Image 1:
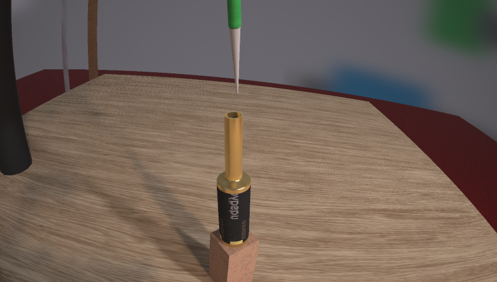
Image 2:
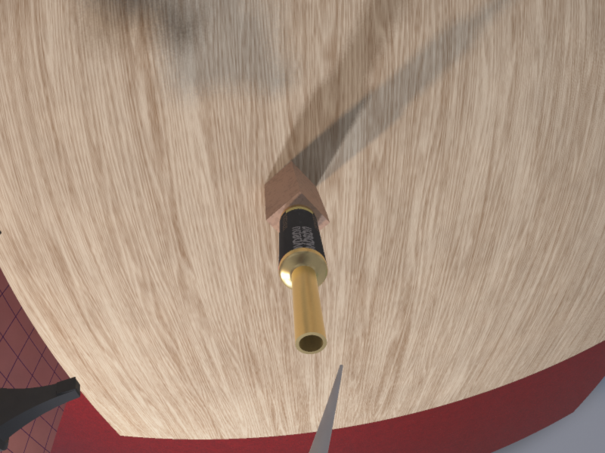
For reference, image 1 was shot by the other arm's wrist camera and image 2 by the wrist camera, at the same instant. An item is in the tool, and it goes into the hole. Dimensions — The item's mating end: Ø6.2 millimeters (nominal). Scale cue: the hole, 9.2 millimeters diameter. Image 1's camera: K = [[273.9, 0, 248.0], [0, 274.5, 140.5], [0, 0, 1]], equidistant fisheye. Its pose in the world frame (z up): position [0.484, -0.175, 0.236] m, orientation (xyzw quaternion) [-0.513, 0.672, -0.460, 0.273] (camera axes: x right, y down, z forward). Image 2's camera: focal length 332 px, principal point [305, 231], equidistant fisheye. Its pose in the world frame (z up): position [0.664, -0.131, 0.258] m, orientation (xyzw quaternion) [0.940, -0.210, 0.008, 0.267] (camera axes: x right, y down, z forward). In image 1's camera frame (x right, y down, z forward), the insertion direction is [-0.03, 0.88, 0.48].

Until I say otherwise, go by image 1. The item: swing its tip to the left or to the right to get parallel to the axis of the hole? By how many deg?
Left, 2°

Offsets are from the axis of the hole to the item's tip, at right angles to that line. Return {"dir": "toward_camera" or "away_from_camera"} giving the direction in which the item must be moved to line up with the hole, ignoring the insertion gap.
{"dir": "toward_camera"}

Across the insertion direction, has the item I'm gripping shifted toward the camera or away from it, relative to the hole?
It has shifted away from the camera.

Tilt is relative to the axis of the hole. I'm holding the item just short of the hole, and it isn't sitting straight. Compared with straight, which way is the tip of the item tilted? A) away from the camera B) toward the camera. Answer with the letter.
A

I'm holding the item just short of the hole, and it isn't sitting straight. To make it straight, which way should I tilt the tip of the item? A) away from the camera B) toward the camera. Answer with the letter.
B
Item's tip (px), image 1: [237, 92]
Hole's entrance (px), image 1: [233, 115]
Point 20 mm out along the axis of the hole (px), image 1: [233, 84]
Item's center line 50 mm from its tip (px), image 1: [234, 19]
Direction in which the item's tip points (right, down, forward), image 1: [0.01, 0.68, 0.73]
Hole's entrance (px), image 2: [311, 343]
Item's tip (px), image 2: [341, 365]
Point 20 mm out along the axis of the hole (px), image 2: [315, 384]
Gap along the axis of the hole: 11.4 mm
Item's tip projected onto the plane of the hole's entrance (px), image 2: [337, 343]
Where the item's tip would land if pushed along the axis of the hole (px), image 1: [237, 109]
